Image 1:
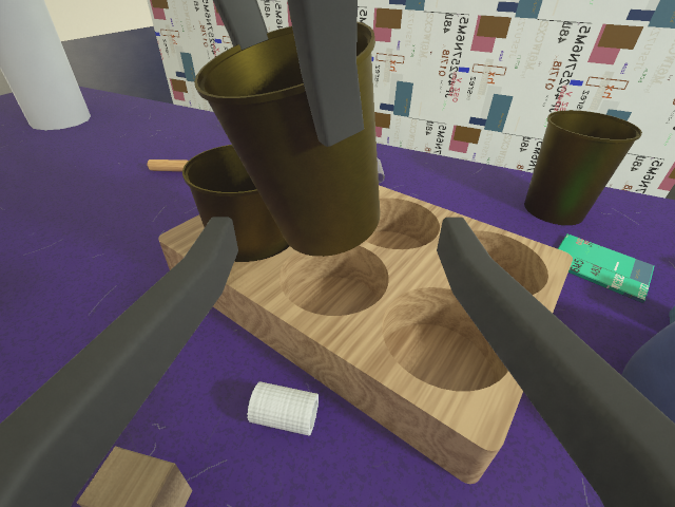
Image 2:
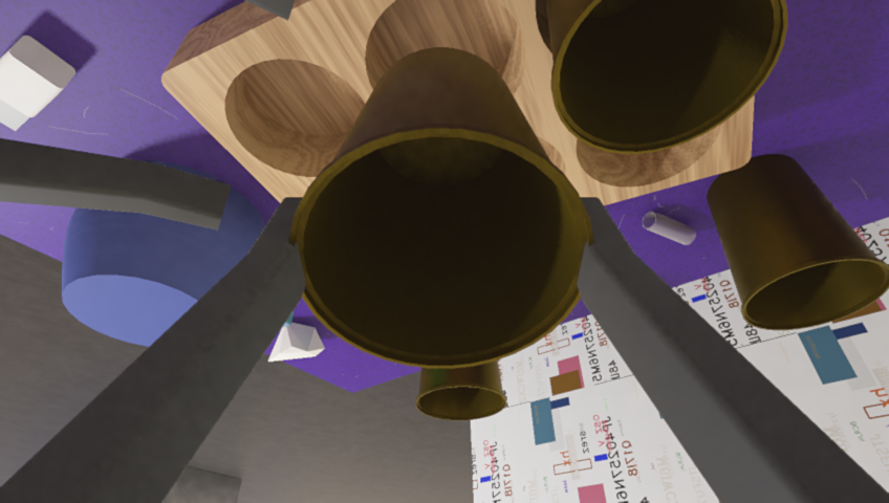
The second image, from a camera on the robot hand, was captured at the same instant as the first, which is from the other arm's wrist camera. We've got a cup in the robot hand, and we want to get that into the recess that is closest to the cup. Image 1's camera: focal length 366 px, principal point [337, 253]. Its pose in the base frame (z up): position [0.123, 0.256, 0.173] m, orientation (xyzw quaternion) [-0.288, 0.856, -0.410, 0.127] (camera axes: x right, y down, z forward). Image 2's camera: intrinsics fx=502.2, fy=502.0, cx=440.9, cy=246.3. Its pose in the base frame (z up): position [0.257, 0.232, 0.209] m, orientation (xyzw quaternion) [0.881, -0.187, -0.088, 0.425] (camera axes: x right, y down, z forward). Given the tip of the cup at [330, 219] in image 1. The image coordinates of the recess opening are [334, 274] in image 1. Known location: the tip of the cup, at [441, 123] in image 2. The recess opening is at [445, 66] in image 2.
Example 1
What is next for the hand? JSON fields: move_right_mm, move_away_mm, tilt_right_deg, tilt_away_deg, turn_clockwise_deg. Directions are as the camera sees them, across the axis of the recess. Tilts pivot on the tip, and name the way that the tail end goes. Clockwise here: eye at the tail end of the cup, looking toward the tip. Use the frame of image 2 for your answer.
{"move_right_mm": 1.7, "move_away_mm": 3.6, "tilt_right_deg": 0, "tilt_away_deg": 15, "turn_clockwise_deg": 0}
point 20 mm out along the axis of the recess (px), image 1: [334, 246]
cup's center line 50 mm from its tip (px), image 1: [303, 126]
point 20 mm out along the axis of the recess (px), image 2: [446, 97]
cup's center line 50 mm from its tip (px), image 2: [441, 202]
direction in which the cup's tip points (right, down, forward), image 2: [0.00, -0.60, 0.80]
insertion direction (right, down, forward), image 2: [0.00, -0.78, 0.62]
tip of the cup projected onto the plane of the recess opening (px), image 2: [440, 58]
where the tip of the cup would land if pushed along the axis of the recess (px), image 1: [330, 278]
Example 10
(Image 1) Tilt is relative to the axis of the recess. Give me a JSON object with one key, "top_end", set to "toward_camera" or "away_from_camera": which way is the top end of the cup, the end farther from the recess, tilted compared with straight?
{"top_end": "toward_camera"}
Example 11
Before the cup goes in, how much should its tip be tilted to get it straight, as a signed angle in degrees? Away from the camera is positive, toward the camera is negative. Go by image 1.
-8°
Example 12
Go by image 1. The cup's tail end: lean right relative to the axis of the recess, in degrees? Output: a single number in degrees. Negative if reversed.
-13
